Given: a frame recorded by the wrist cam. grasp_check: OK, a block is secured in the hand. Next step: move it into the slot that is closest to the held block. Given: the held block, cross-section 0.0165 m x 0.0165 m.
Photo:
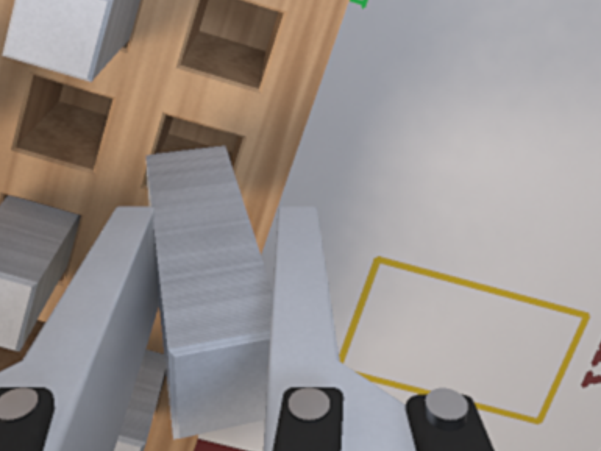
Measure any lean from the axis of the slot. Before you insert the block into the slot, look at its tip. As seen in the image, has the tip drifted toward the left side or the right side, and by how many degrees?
The left side, 16 degrees
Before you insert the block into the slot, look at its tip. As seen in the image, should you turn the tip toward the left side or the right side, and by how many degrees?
The right side, 16 degrees
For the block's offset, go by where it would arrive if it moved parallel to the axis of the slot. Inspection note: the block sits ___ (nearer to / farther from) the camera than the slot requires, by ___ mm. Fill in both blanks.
Farther from, 1.1 mm
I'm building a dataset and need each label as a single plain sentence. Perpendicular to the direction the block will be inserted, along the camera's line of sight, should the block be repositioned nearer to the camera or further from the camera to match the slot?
It should be repositioned nearer to the camera.
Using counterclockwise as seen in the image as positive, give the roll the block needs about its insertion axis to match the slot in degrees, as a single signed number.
-18
